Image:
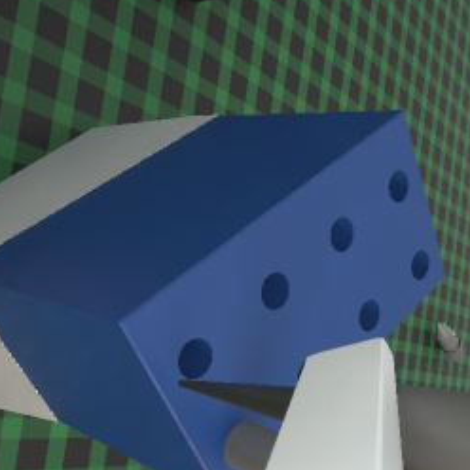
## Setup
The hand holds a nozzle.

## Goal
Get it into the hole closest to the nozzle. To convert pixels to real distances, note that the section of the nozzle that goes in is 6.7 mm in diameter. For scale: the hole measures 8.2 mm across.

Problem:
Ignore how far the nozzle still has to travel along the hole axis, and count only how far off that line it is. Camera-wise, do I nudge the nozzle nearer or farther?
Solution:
farther
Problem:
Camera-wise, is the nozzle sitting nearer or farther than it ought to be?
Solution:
nearer
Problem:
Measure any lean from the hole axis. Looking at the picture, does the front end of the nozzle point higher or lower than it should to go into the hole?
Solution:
lower
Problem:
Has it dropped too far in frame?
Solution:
Yes
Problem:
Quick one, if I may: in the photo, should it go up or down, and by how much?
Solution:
Up, 5 mm
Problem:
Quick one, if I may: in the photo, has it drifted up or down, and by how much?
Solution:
Down, 5 mm
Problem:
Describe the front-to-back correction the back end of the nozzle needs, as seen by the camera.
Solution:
Leaning away from the camera
